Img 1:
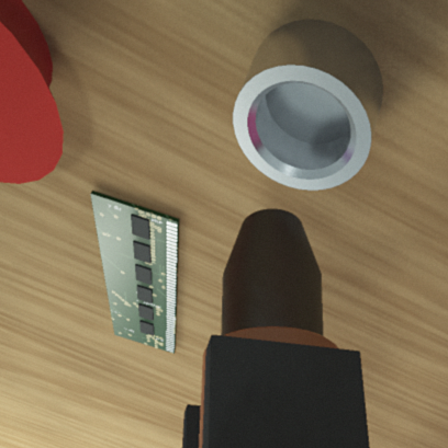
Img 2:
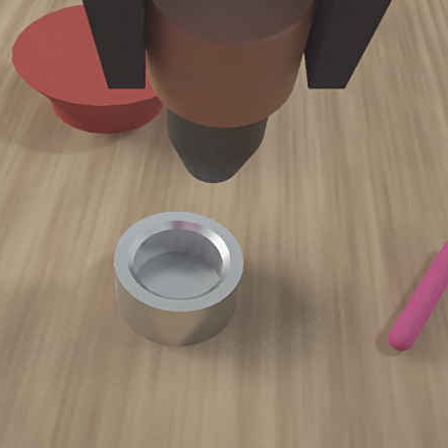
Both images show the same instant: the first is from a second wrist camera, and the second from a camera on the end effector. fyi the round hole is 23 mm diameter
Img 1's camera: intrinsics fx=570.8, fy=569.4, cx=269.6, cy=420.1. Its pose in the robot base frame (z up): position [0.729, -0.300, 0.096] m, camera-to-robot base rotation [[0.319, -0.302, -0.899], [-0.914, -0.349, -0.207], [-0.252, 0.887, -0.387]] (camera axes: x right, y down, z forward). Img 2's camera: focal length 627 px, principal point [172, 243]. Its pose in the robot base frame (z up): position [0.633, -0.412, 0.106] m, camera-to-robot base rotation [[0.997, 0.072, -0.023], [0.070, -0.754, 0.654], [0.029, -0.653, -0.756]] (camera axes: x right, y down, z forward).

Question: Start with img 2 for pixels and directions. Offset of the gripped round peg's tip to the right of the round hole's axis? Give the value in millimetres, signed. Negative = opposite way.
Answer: 5.9

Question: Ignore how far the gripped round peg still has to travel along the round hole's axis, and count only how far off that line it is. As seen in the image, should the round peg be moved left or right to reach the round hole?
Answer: Left

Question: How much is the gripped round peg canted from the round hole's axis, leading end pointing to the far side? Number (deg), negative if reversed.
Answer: 16

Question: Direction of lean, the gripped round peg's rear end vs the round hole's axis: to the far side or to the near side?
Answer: near side

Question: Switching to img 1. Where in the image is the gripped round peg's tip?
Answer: [272, 228]

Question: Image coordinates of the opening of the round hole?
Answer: [301, 134]

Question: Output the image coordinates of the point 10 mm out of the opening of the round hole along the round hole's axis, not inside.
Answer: [290, 164]

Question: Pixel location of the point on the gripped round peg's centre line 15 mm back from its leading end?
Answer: [272, 294]

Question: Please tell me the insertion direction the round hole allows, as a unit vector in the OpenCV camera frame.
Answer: [0.25, -0.89, 0.39]

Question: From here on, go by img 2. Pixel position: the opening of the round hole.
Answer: [178, 258]

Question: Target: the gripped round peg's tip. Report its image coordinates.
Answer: [212, 158]

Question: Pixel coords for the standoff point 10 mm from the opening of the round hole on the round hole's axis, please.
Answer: [180, 232]

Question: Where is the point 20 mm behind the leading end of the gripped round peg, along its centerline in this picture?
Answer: [218, 98]

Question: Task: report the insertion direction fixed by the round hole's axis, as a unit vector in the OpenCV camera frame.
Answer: [-0.03, 0.65, 0.76]

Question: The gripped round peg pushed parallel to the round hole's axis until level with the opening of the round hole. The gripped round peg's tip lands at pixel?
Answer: [202, 259]

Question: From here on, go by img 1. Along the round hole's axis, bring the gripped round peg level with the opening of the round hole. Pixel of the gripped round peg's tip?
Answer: [310, 114]

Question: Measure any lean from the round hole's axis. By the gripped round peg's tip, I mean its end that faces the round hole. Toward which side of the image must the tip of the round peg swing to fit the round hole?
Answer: Right

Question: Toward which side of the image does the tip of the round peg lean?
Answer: Left
